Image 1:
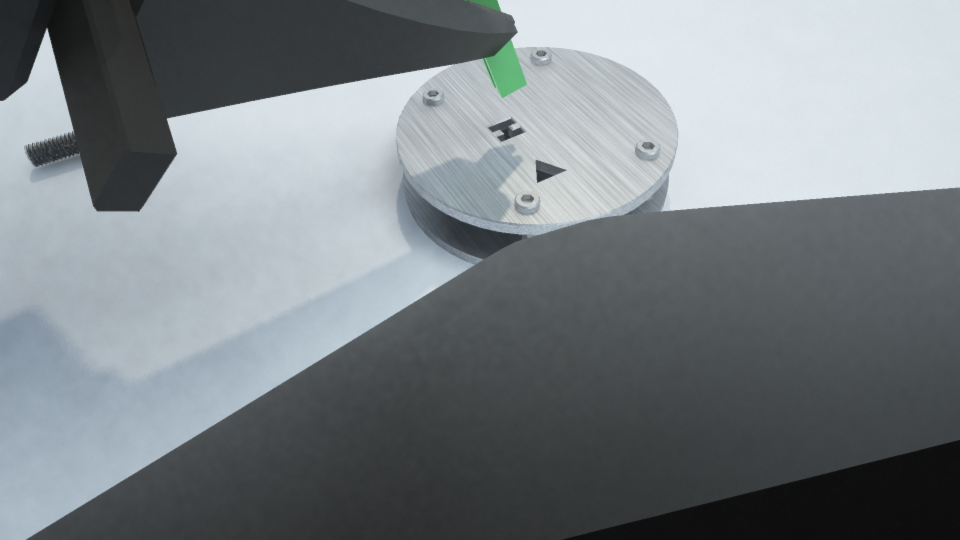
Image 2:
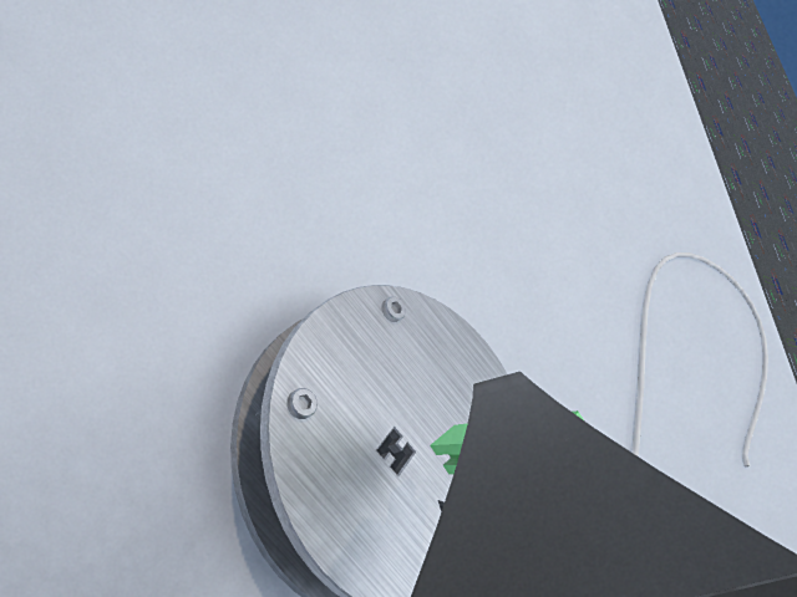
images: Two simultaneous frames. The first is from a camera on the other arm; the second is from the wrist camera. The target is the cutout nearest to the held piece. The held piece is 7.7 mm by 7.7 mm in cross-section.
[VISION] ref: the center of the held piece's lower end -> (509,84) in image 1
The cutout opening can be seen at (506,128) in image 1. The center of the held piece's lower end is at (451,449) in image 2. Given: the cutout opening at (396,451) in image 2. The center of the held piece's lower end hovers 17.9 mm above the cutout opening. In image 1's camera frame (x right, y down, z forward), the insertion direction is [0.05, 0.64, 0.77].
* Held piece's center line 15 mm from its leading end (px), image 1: (492,41)
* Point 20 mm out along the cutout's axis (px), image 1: (504,70)
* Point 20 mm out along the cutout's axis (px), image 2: (449,434)
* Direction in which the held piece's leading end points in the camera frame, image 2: [-0.39, 0.24, 0.89]
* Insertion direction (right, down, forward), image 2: [-0.59, 0.37, 0.72]
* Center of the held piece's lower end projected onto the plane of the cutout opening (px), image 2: (403,463)
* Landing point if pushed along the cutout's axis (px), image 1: (510,135)
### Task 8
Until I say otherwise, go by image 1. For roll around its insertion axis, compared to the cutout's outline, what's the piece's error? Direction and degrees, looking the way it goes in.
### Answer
Clockwise 8°
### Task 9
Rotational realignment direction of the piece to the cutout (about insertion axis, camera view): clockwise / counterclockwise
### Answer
counterclockwise
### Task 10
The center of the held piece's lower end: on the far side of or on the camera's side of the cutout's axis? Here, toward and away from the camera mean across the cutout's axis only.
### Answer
Camera's side
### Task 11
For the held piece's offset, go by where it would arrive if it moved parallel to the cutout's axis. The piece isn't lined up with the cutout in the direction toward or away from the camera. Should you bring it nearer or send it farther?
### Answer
Farther
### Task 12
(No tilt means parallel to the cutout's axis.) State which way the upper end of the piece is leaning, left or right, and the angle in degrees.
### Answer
Left, 16 degrees
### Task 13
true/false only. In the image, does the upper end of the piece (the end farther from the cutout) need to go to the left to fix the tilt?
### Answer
false
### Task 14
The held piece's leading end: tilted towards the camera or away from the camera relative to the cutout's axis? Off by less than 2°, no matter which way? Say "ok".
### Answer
Away
